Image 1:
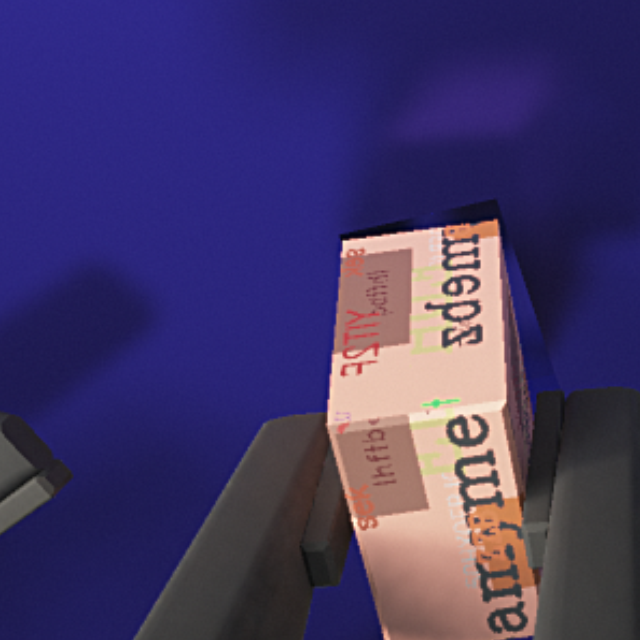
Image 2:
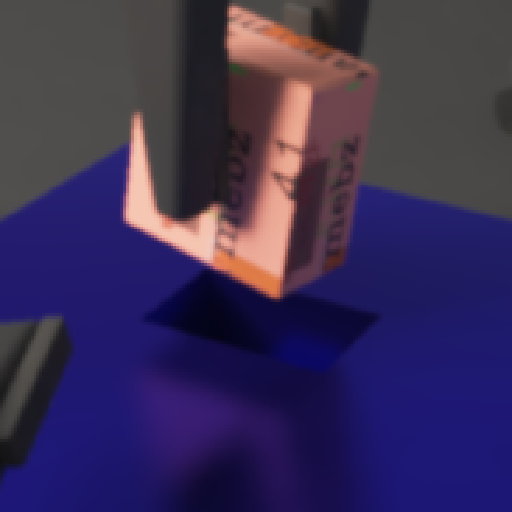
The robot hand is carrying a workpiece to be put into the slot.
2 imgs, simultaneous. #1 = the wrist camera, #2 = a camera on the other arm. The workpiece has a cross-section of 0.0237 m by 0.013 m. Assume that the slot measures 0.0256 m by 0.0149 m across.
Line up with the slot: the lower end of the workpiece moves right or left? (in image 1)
Right
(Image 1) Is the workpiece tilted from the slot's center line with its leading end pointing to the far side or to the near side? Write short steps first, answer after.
Leading end at (444, 341)
20 mm back along its center line: (445, 483)
If it were straight, that would be at (414, 463)
The difference has a component of 14.5 px to the far side
At about 10.55 px/mm, that's 14.5 / 10.55 = 1.4 mm
Its back end leans asin(1.4 / 20) = 4° that way, so its leading end points to the near side
Answer: Near side
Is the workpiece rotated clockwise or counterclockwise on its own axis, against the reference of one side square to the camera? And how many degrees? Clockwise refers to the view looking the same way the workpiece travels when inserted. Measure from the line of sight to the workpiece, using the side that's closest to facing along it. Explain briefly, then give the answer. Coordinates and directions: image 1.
Across its leading end, its midline runs from (376, 350) to (512, 331)
Square to the camera, that would run from (375, 341) to (513, 341)
So it's rolled about 10° counterclockwise
Answer: Counterclockwise, 10°
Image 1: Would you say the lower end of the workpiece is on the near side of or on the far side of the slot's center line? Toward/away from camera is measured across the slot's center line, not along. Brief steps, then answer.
Image 1: leading end at (444, 341), slot at (460, 336)
Image 2: leading end at (234, 245), slot at (262, 317)
Let g be the gap along the axis, d the offset away from image 1's camera, and s the offset to the right in image 1
s ≈ -1.3 mm
In image 1 it looks 0.7 mm out along the axis: 0.49 g + 0.87 d + 0.01 s = 0.7
In image 2 it looks 9.0 mm out along the axis: 0.85 g - 0.45 d + 0.26 s = 9.0
Solving: g = 8.8 mm, d = -4.1 mm
Answer: Near side
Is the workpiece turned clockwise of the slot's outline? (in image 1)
Yes.
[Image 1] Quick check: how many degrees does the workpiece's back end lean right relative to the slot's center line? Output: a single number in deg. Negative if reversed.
8
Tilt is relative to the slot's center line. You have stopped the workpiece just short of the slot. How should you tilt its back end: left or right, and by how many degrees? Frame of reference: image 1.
Left, 8°
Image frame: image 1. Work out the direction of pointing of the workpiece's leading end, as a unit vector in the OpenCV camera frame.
[-0.14, -0.57, 0.81]
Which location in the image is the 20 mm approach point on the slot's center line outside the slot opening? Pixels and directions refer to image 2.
(259, 172)
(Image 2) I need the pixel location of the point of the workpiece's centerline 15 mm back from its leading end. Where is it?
(250, 134)
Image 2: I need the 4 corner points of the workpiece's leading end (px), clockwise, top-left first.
(130, 223), (196, 197), (337, 267), (276, 298)
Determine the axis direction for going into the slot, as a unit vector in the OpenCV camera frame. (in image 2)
[-0.07, 0.88, 0.48]
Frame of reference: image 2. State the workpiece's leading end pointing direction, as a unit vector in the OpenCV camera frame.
[-0.22, 0.87, 0.44]
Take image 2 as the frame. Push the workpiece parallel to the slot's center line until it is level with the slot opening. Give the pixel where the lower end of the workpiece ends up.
(236, 306)
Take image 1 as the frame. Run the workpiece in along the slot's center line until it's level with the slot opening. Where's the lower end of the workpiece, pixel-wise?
(455, 296)
